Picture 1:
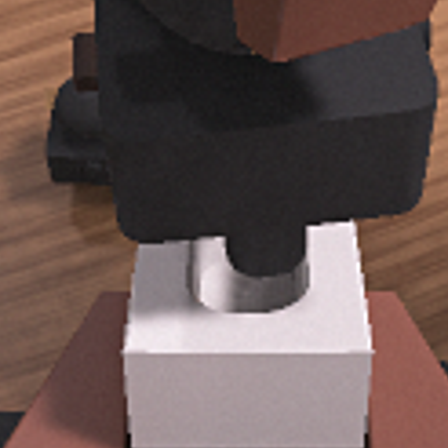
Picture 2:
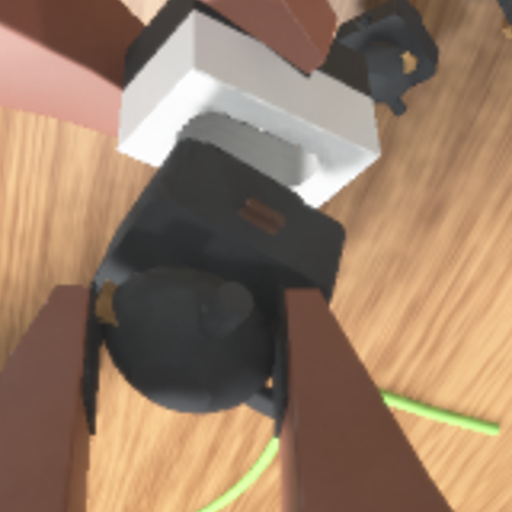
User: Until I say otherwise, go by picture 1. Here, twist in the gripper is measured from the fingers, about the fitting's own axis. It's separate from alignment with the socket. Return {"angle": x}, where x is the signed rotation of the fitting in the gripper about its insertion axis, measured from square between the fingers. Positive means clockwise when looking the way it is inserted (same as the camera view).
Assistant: {"angle": 26}
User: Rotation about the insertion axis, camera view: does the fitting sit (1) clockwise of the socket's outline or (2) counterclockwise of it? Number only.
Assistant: 2
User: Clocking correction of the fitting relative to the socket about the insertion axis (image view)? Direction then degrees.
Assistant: CW 7 deg
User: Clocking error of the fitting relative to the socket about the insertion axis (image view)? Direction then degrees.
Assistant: CCW 7 deg
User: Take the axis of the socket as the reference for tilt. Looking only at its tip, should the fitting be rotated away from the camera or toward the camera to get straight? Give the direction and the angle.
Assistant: Toward the camera, 18°
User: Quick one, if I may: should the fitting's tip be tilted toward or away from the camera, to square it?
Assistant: Toward
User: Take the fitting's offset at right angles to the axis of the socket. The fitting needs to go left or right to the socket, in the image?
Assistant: Left
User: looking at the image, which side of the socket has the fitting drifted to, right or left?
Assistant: right
